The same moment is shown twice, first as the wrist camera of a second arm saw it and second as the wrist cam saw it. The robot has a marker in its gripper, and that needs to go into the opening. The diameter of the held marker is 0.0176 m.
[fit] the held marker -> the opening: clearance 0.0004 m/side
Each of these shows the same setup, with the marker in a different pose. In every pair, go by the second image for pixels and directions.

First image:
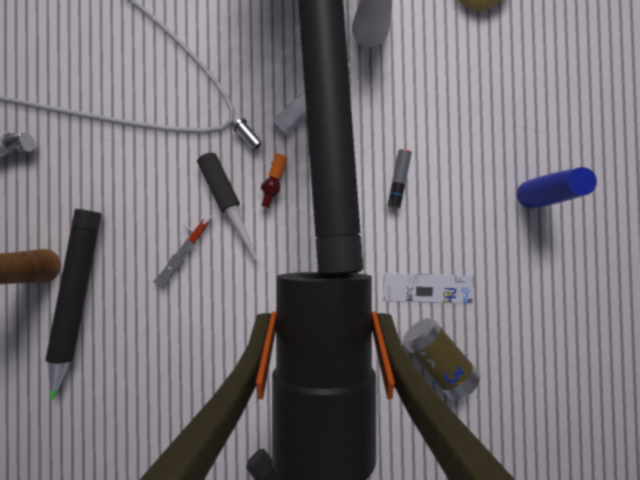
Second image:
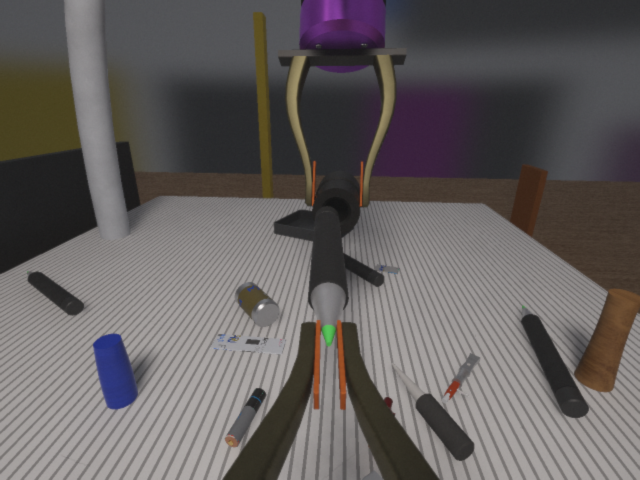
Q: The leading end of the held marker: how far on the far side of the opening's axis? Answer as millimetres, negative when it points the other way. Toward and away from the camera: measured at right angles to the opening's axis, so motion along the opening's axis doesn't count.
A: 5.3

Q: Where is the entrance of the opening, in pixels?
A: (336, 211)

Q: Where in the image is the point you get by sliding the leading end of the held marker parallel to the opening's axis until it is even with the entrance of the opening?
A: (327, 217)

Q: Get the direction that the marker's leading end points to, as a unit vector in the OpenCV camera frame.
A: [0.01, -0.36, 0.93]

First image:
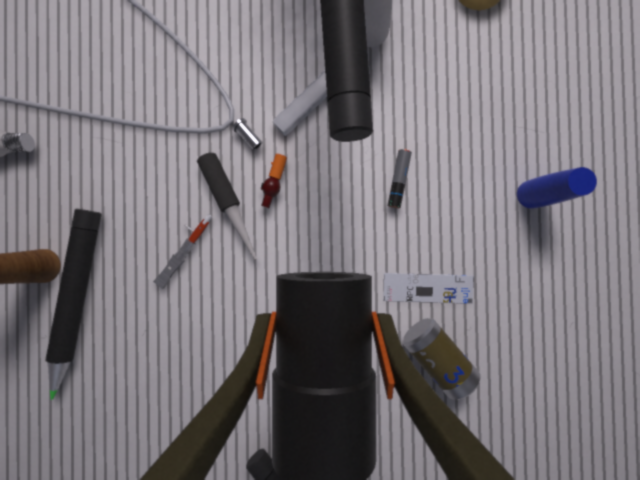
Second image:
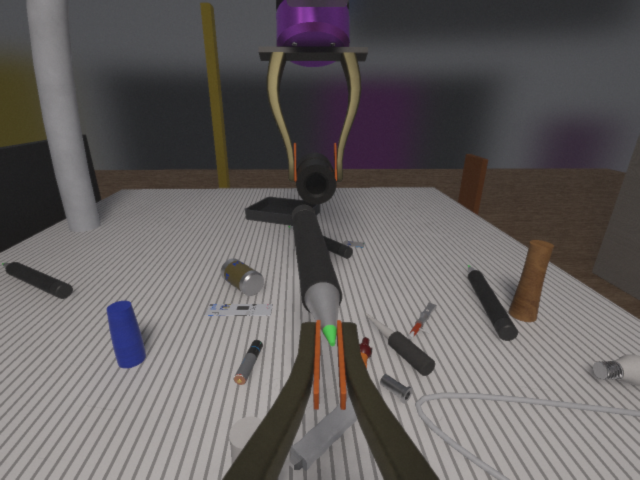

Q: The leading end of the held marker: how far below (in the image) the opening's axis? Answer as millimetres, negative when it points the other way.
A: 10.5

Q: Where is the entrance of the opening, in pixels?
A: (316, 184)

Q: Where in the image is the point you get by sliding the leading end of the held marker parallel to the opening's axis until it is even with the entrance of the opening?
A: (303, 196)

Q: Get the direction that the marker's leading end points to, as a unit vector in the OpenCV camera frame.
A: [-0.11, -0.37, 0.92]

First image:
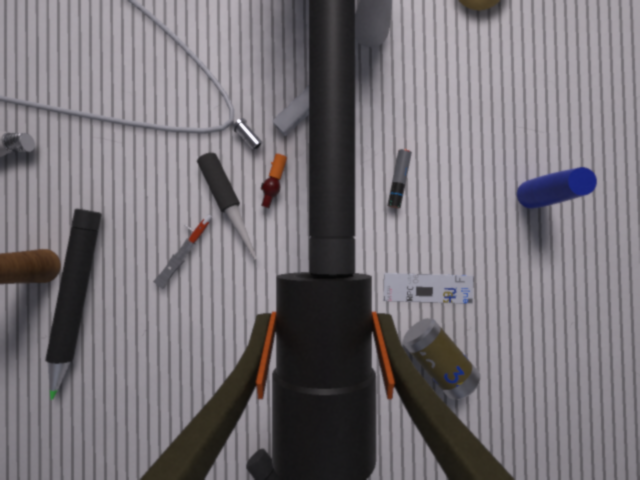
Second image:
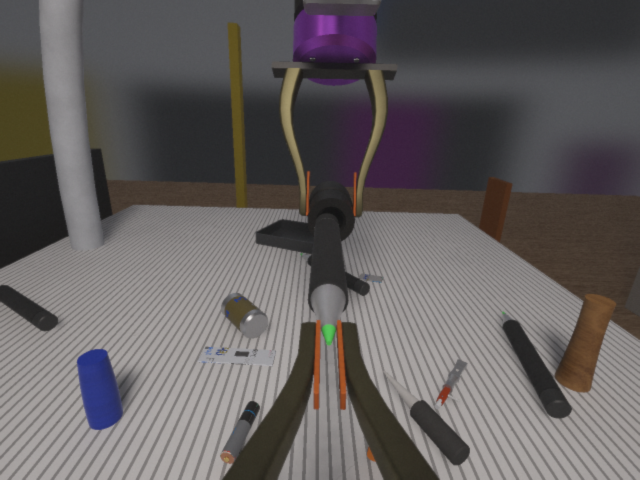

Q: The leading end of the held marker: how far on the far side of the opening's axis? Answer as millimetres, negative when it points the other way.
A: 2.2

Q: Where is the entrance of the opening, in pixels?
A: (331, 221)

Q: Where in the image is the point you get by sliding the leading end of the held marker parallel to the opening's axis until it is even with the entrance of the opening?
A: (326, 224)

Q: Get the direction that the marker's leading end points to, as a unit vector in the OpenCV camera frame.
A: [0.01, -0.32, 0.95]

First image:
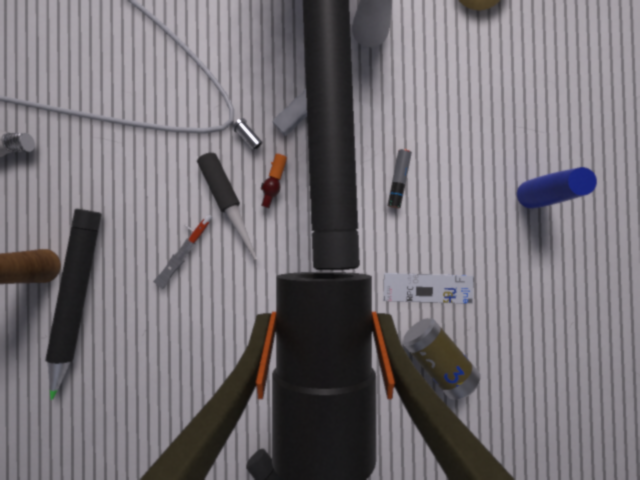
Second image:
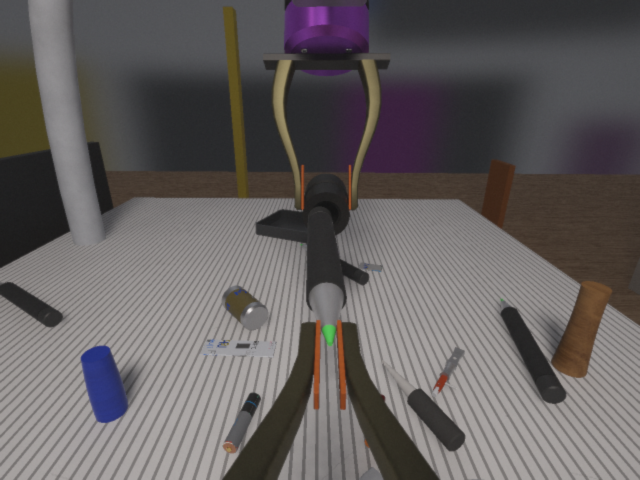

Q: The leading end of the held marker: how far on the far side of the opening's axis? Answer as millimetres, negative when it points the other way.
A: 1.1

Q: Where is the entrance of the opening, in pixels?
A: (326, 215)

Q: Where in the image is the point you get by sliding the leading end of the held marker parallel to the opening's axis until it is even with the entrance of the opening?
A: (319, 216)

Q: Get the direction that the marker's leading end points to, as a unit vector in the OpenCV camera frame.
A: [-0.03, -0.36, 0.93]
